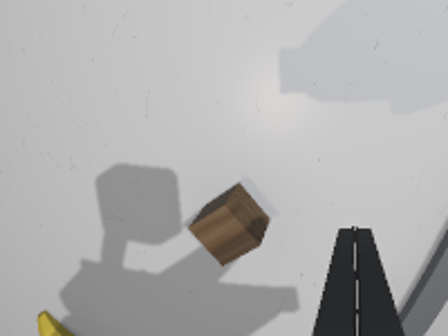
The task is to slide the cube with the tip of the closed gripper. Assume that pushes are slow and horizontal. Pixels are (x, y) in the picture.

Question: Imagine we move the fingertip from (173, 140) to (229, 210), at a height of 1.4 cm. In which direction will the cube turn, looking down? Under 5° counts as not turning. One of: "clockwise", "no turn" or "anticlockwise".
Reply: clockwise
